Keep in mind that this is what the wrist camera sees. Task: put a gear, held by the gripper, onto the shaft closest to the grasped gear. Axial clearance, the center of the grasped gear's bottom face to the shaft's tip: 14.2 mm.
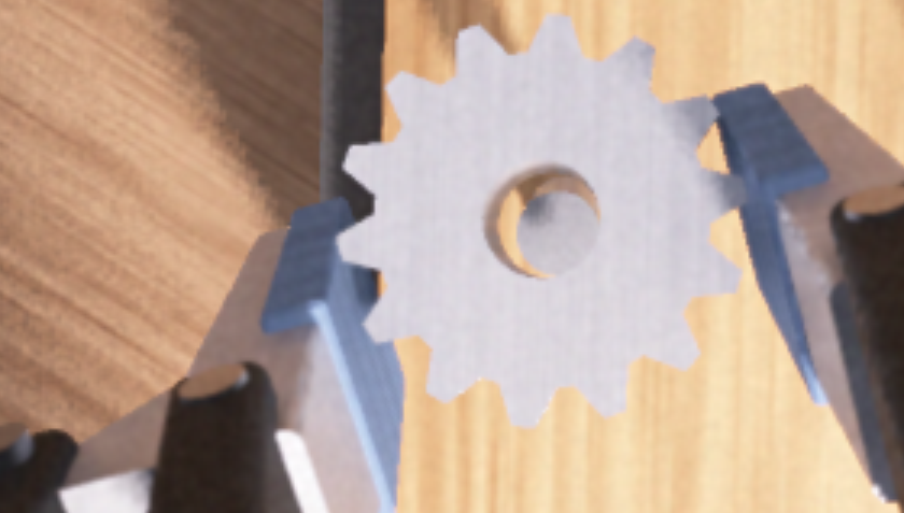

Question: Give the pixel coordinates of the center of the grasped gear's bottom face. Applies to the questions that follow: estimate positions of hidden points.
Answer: (551, 225)

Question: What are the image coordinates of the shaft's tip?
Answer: (558, 233)

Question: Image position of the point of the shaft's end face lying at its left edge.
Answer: (516, 233)

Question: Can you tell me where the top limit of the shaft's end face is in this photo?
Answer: (558, 191)

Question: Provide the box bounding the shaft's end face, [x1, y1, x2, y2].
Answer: [516, 191, 600, 275]

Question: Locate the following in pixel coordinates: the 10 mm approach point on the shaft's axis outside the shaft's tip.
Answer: (556, 241)

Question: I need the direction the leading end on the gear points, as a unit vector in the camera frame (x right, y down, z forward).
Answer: [0.06, 0.08, 0.99]

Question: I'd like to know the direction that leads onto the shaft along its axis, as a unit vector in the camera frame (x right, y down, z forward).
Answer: [0.04, -0.02, 1.00]

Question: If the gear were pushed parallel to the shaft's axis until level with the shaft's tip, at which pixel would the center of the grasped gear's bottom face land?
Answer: (554, 215)

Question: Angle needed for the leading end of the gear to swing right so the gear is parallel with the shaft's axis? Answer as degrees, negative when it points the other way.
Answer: -1

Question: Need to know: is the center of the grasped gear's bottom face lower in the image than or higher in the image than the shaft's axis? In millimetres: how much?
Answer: higher, 2 mm

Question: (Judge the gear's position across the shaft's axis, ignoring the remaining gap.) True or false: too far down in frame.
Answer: False

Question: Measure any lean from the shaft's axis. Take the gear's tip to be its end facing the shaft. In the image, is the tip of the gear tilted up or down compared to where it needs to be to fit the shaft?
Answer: down

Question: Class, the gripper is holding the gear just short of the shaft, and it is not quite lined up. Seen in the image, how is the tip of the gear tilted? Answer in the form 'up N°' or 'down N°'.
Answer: down 6°
